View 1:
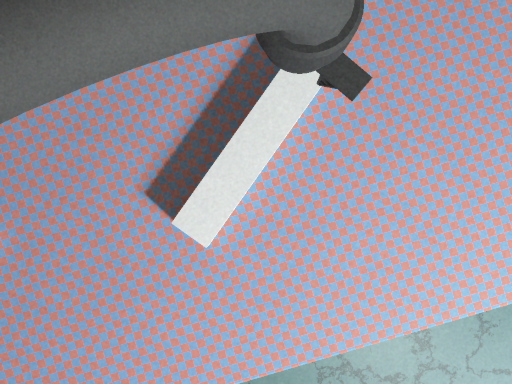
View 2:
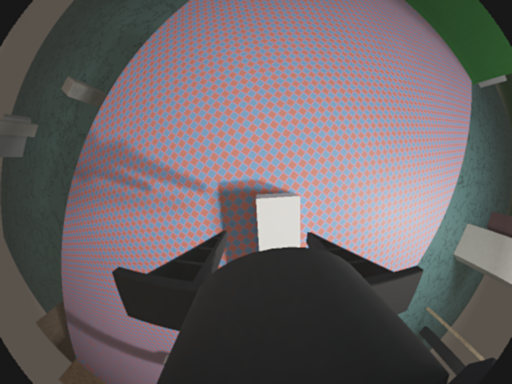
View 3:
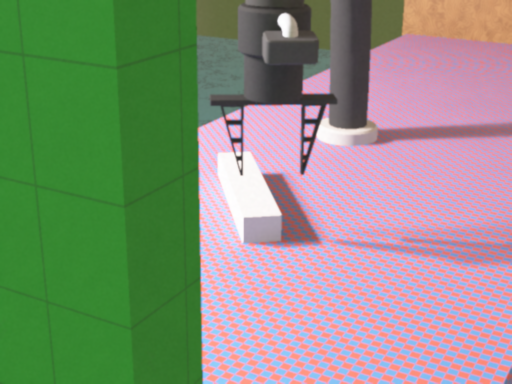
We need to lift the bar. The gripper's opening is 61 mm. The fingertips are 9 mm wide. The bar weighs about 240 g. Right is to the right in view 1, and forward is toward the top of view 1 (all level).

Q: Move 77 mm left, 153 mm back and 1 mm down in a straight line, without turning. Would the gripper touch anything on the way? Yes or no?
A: No
